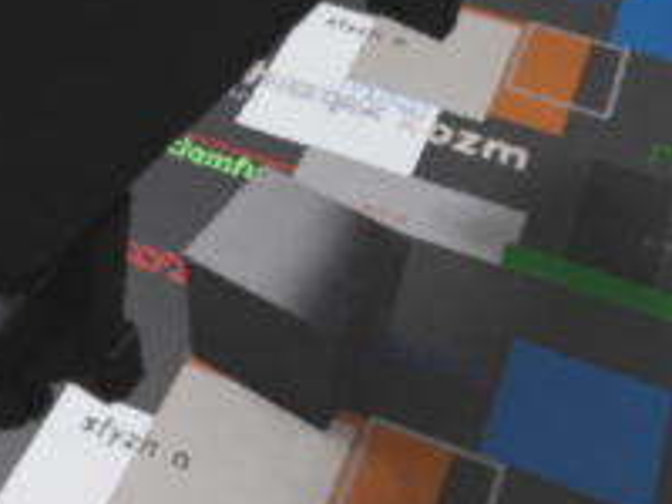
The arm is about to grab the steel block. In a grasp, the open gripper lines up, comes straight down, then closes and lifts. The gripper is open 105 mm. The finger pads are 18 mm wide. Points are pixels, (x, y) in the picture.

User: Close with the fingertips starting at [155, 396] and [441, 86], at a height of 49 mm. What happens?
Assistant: The fingers miss it, and close on air.
